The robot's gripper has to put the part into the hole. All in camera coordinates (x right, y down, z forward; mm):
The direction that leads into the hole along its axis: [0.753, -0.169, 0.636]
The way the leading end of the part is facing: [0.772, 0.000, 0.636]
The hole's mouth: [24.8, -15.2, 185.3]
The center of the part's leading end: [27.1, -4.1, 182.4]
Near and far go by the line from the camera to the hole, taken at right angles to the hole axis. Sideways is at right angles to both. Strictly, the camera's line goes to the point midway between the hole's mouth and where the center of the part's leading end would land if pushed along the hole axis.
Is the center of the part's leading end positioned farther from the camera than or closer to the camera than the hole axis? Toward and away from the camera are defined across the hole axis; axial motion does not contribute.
closer
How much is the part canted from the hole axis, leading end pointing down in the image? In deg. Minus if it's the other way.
10
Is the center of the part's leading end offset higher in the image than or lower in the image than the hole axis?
lower
